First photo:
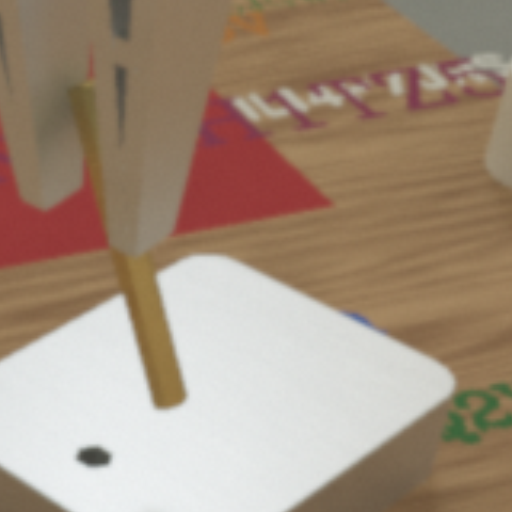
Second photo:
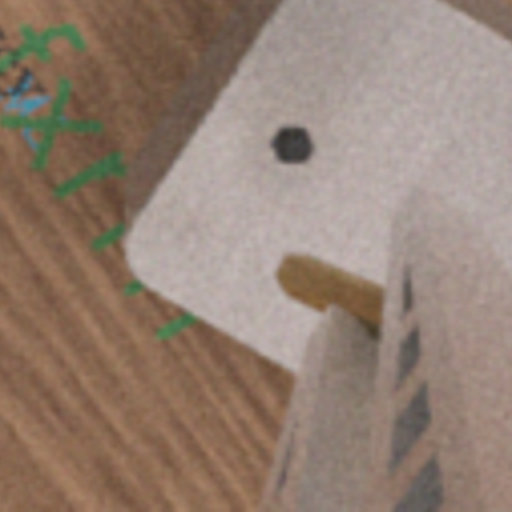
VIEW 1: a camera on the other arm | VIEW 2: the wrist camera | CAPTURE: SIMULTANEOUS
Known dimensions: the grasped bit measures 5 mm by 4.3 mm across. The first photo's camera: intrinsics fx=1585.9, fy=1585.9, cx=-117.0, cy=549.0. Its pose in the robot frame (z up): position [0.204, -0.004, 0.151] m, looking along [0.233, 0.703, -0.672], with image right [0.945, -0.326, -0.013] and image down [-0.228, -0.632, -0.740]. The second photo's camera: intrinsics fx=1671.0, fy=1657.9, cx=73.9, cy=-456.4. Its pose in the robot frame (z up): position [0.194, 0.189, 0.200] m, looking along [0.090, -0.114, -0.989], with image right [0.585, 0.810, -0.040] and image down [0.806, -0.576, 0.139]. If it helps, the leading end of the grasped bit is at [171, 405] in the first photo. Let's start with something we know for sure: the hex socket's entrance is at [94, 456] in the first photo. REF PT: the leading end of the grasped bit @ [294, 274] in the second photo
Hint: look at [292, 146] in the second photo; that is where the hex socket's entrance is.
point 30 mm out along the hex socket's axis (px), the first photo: [112, 266]
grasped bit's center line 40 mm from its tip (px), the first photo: [90, 99]
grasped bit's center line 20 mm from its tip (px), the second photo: [363, 305]
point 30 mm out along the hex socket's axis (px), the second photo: [318, 296]
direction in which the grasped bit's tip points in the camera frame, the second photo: [-0.22, 0.26, 0.94]
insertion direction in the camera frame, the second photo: [0.04, -0.14, 0.99]
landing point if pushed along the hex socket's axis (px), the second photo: [286, 221]
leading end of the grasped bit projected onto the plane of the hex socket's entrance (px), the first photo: [162, 470]
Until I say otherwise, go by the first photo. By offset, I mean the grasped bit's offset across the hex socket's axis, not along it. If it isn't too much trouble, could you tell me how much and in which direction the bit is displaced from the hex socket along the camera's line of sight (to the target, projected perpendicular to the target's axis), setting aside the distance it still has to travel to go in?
1.5 mm toward the camera
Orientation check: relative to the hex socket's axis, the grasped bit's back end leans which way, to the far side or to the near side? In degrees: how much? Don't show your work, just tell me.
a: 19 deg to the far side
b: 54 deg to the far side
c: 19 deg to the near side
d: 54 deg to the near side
a
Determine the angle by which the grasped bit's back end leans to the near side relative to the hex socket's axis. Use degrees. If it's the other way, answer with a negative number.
-19
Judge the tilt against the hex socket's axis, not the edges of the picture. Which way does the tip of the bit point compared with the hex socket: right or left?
Right
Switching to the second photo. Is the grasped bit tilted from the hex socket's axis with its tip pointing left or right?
left
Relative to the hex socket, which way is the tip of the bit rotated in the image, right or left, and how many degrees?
Left, 19 degrees
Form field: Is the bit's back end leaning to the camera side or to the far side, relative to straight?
The back end leans 21° to the camera side.
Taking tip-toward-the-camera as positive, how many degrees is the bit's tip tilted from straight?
-21 degrees
